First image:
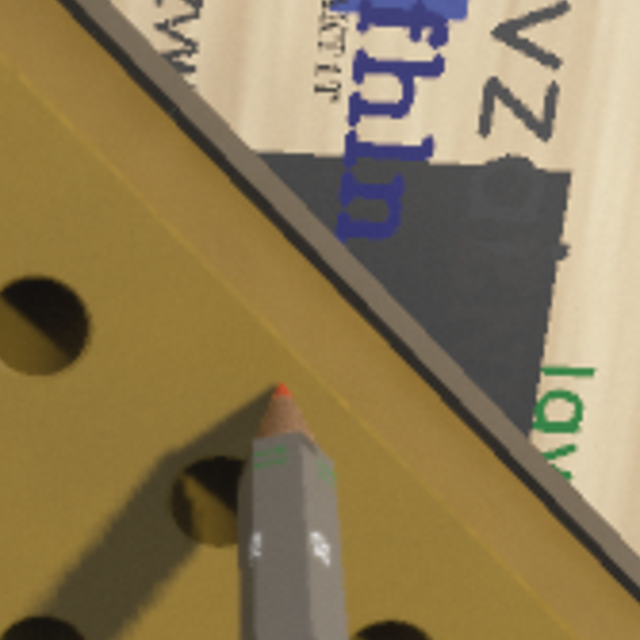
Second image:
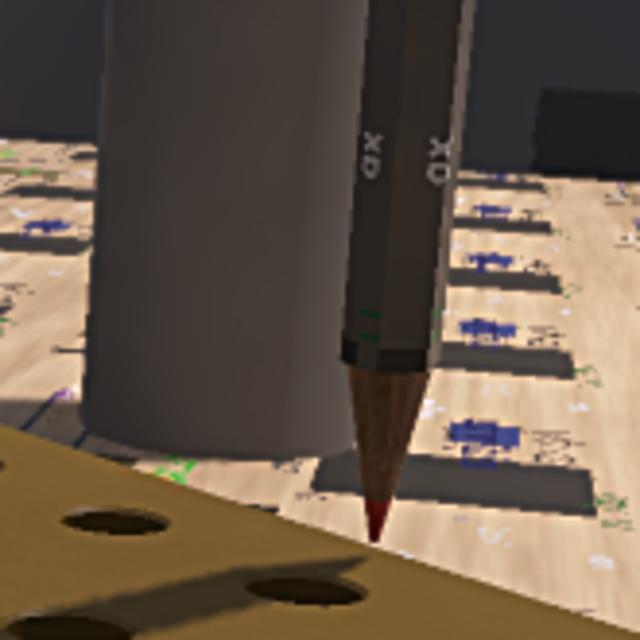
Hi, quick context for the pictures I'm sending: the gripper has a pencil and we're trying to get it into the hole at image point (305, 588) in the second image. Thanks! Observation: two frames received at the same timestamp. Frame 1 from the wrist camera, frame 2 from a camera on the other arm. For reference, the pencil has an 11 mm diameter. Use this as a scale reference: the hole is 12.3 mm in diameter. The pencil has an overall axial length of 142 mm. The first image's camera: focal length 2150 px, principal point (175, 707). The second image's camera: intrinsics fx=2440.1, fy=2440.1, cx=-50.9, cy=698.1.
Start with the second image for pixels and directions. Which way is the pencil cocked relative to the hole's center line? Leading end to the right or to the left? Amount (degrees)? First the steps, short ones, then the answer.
Leading end at (374, 540)
50 mm back along its center line: (414, 80)
If it were straight, that would be at (423, 74)
The difference has a component of 8.2 px to the left
At about 9.85 px/mm, that's 8.2 / 9.85 = 0.8 mm
Its tail end leans asin(0.8 / 50) = 1° that way, so its leading end points to the right
=> right, 1 degree
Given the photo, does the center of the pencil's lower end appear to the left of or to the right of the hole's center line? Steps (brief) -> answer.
Leading end at (374, 540), hole at (305, 588)
Gap along the axis ≈ 1.7 mm
Pushed straight in, it lands at (372, 556)
Its miss has a component of 63.7 px to the right
Scale that way ≈ 9.39 px/mm
Offset = 63.7 / 9.39 = 6.8 mm
=> right
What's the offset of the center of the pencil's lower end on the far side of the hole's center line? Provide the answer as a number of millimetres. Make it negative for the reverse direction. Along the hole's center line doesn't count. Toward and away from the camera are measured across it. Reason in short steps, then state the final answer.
The second image: leading end at (374, 540), hole at (305, 588)
The first image: leading end at (281, 387), hole at (219, 504)
Let g be the gap along the axis, d the offset away from the second image's camera, and s the offset to the right in the second image
s ≈ 6.8 mm
In the second image it looks 5.8 mm out along the axis: 0.97 g + 0.26 d = 5.8
In the first image it looks -13.5 mm out along the axis: 0.4 g - 0.91 d + 0.07 s = -13.5
Solving: g = 1.7 mm, d = 16.1 mm
=> +16.1
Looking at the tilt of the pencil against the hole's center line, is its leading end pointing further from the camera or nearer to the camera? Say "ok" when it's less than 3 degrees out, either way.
further
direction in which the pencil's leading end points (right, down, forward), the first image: [0.02, -0.58, 0.81]
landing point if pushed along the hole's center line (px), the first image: (281, 382)
